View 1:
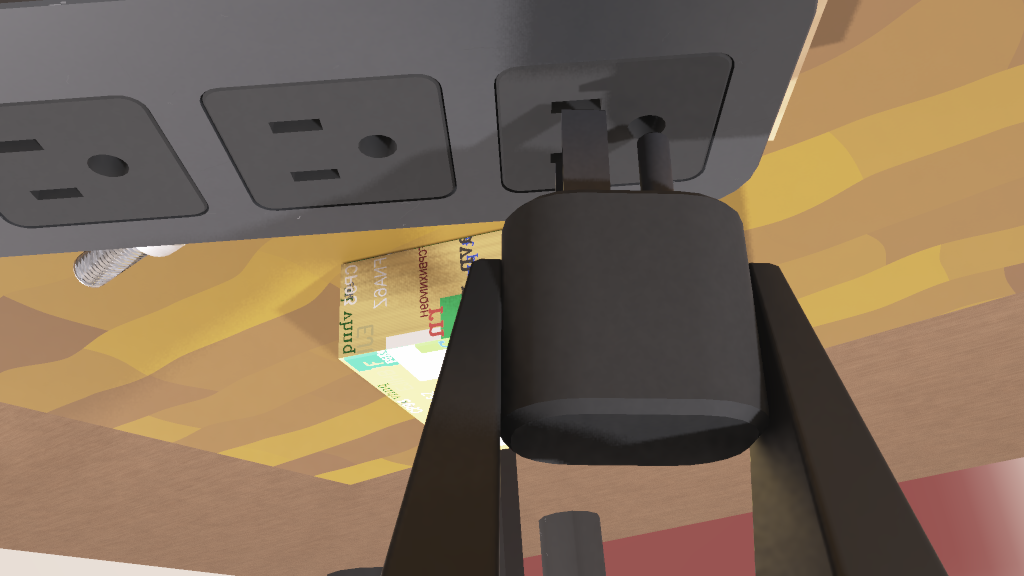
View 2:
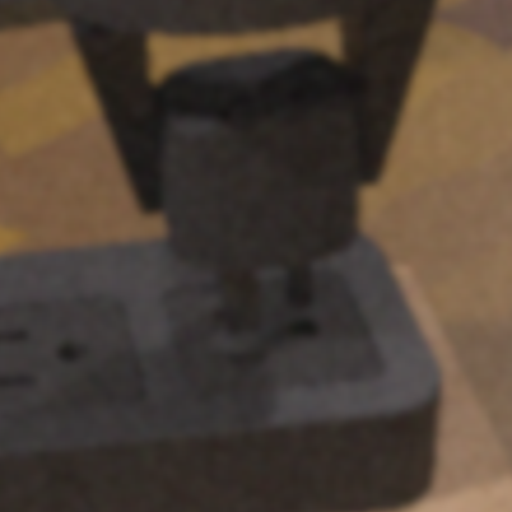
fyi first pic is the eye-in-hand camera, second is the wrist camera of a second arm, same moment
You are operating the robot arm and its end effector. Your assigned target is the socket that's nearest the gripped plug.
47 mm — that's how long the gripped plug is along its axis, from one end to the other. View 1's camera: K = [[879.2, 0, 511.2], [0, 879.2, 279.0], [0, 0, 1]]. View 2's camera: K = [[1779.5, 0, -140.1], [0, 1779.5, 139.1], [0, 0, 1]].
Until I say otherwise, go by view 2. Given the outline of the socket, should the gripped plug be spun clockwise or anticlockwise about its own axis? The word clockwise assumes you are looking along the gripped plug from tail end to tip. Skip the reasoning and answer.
Anticlockwise
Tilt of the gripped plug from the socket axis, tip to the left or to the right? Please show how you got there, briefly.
Tip at [267, 306]
30 mm back along its center line: [257, 166]
If it were straight, that would be at [269, 165]
The difference has a component of 12.3 px to the left
At about 6.02 px/mm, that's 12.3 / 6.02 = 2.0 mm
Its tail end leans asin(2.0 / 30) = 4° that way, so its tip points to the right
Answer: Right
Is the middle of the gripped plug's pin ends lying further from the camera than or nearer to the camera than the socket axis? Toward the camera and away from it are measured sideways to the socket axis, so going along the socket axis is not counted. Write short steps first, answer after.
View 2: tip at [267, 306], socket at [270, 331]
View 1: tip at [613, 138], socket at [608, 130]
Let g be the gap along the axis, d the offset away from view 2's camera, and s the offset to the right in view 2
s ≈ -0.4 mm
In view 2 it looks 4.4 mm out along the axis: 0.79 g + 0.61 d = 4.4
In view 1 it looks 1.4 mm out along the axis: 0.8 g - 0.55 d + 0.22 s = 1.4
Solving: g = 3.6 mm, d = 2.5 mm
Answer: Further
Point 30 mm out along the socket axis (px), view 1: [633, 304]
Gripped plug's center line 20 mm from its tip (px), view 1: [620, 255]
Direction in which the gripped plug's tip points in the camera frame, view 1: [0.00, -0.88, 0.47]
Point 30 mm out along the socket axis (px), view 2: [271, 191]
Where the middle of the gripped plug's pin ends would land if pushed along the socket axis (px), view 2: [267, 322]
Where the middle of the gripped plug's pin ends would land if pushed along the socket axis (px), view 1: [610, 119]
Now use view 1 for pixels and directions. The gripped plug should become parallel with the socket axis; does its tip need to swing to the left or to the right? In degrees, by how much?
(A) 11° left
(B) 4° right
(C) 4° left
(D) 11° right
C
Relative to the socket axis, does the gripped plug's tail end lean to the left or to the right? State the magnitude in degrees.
4° left
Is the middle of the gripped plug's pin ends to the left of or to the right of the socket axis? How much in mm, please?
0.6 mm right
